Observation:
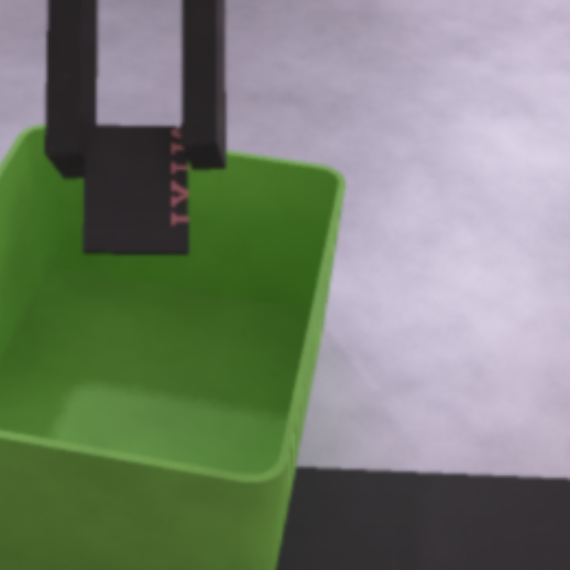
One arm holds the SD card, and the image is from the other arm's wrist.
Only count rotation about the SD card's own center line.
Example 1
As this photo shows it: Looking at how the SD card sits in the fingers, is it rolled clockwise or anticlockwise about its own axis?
clockwise

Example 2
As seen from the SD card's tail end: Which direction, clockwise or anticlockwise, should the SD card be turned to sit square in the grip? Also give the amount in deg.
12 degrees clockwise
